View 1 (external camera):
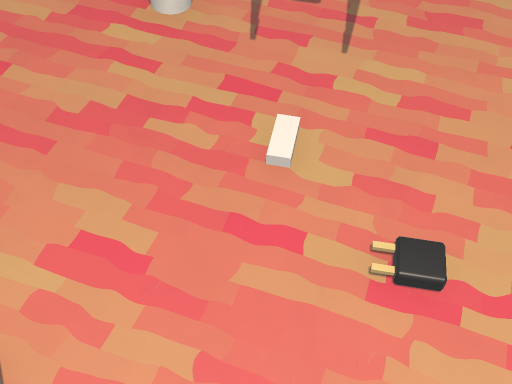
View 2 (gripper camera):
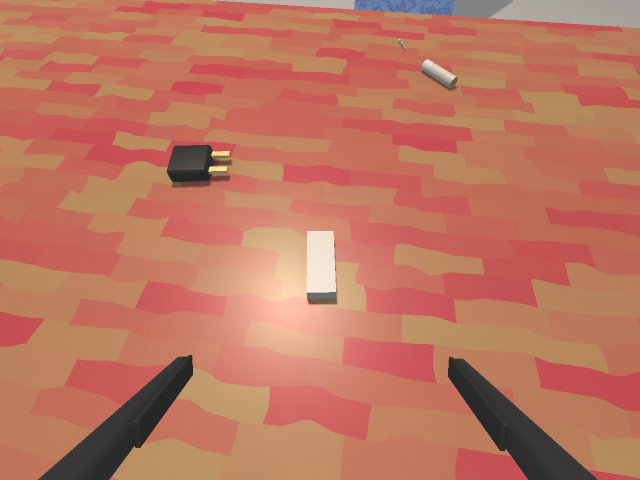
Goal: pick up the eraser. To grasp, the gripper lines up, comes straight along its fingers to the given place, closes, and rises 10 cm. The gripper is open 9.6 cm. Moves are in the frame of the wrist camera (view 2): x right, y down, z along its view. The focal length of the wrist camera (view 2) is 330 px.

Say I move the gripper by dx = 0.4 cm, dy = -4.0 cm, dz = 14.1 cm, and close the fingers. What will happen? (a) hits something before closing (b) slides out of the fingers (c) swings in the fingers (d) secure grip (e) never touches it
e

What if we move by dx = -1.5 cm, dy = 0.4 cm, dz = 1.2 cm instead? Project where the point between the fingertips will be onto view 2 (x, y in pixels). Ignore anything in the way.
(284, 362)

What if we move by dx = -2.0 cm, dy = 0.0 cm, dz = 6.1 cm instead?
(285, 324)

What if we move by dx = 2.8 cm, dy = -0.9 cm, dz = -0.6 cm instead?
(397, 346)

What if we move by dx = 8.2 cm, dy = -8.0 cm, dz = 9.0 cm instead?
(446, 189)
